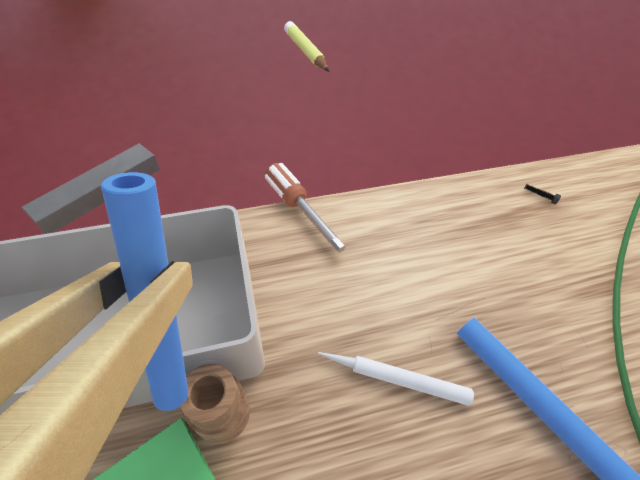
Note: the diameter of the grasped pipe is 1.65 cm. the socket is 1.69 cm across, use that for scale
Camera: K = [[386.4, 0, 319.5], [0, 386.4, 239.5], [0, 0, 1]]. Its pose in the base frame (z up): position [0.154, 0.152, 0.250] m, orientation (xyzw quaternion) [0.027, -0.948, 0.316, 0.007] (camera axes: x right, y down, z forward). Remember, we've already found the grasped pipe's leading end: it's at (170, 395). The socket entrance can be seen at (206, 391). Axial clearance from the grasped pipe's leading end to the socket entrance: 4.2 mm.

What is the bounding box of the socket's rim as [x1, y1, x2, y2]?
[190, 375, 223, 409]

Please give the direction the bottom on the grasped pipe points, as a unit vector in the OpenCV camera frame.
[-0.09, 0.84, 0.54]

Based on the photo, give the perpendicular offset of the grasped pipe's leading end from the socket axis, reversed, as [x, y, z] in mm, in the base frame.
[-16.1, -3.8, 0.0]

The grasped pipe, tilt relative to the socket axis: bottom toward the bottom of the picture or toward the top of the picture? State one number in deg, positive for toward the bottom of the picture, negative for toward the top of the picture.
20

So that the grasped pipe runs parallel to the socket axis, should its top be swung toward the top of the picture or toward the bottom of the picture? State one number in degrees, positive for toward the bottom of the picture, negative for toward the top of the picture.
20

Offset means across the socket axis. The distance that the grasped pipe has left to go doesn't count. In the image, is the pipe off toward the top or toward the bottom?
Bottom

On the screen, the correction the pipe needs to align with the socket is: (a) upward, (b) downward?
(a) upward

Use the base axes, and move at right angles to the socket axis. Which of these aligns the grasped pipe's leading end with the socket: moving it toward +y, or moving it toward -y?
-y

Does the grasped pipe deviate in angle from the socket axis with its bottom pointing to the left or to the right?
left

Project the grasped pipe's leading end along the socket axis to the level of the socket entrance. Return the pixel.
(173, 397)

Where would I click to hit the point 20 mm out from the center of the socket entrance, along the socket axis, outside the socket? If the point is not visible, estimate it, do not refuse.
(198, 379)

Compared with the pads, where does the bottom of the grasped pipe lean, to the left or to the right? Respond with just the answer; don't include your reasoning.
left
